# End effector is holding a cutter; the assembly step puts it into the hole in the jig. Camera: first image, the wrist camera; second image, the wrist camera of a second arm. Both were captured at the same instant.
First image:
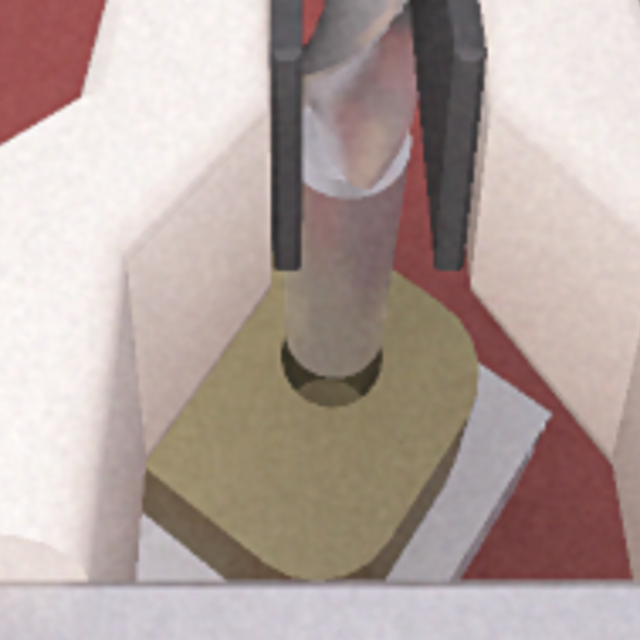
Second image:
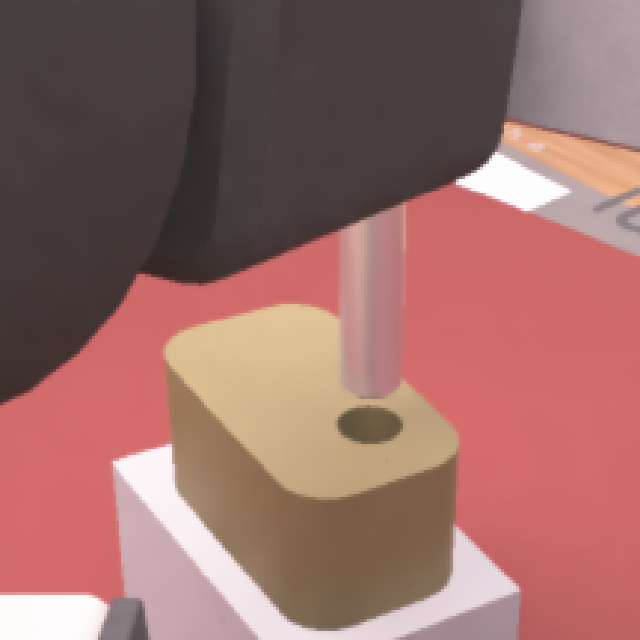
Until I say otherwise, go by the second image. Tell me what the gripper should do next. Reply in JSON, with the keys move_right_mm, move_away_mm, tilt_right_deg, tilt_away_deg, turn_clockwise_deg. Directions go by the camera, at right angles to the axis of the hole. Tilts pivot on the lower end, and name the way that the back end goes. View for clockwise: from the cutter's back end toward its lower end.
{"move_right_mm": 0.0, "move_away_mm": 0.0, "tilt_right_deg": 0, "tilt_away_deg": 0, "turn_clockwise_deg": 0}
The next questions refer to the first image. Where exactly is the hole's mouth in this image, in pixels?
[331, 355]
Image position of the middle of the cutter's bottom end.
[333, 331]
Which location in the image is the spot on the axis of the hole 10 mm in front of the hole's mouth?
[334, 320]
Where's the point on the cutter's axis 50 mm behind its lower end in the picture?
[351, 80]
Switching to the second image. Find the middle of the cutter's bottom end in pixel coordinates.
[370, 385]
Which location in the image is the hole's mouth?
[369, 424]
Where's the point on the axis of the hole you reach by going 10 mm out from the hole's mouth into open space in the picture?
[370, 367]
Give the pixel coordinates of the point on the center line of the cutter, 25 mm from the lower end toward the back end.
[372, 232]
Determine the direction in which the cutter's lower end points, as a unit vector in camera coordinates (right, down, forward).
[-0.08, 0.74, 0.66]
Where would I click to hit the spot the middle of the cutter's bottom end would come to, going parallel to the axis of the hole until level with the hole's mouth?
[369, 424]
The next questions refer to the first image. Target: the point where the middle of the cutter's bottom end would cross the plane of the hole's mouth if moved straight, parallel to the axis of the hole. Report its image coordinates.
[332, 356]
